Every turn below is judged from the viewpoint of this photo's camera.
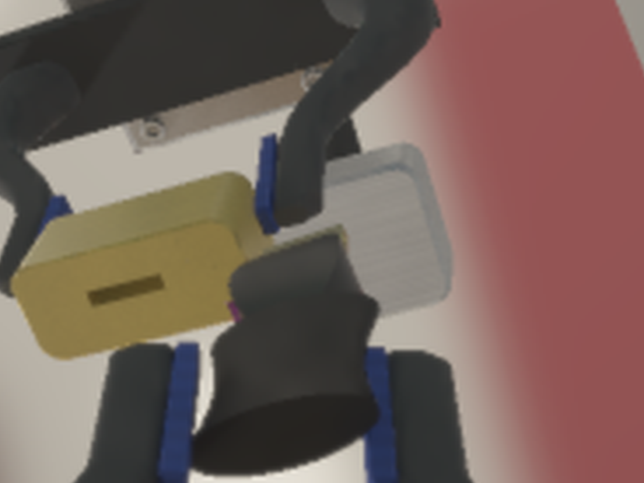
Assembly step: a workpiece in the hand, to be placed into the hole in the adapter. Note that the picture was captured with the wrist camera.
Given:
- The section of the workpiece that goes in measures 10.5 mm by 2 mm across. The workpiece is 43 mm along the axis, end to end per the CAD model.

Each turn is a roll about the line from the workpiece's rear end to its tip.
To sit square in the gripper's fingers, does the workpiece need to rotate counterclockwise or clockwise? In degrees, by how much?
Clockwise, 24°
